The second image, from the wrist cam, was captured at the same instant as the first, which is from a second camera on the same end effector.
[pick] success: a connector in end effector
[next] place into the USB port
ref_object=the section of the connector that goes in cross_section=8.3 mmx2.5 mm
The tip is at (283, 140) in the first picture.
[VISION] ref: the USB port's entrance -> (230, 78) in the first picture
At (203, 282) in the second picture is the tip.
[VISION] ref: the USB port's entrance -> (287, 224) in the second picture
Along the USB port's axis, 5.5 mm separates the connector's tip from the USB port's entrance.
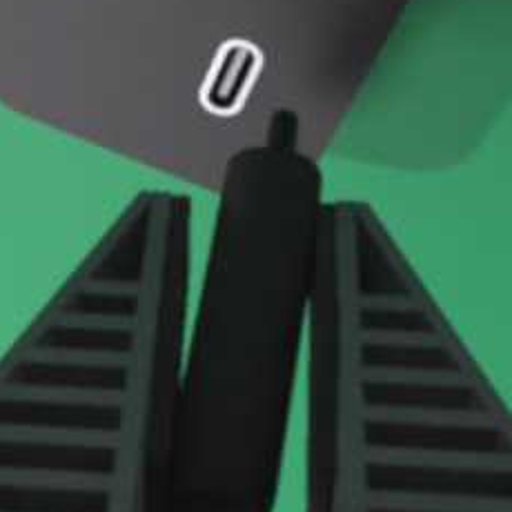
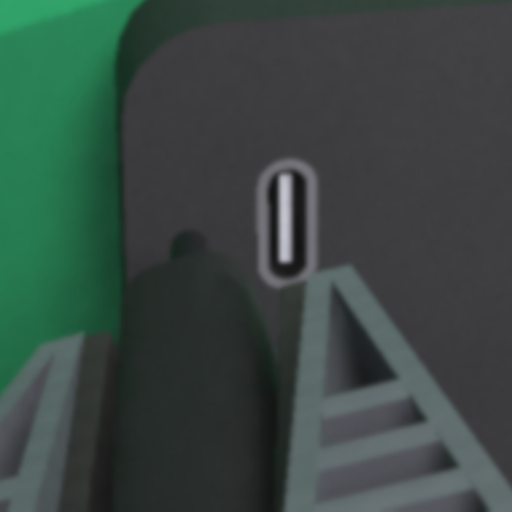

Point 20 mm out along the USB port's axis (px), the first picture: (178, 232)
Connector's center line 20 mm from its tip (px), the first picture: (252, 311)
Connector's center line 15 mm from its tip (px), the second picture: (207, 418)
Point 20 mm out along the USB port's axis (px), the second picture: (332, 393)
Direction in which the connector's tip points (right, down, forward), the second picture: [-0.12, -0.29, 0.95]
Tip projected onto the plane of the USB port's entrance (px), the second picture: (195, 239)
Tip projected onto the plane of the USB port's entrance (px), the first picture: (295, 99)
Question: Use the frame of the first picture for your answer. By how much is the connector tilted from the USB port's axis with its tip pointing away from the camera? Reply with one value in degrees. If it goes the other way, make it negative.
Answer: 0
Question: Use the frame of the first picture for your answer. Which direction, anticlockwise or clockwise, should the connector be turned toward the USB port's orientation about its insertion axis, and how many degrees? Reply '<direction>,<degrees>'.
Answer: clockwise,17
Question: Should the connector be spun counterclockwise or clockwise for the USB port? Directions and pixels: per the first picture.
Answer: Clockwise
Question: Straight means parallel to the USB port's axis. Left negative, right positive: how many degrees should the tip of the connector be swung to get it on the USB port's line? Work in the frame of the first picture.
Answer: 5°
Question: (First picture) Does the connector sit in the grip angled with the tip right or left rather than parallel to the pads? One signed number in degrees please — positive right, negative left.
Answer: 6
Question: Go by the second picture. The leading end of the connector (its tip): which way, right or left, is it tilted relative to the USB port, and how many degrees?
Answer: Right, 5°
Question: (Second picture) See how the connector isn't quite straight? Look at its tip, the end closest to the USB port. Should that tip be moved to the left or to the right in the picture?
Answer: Left
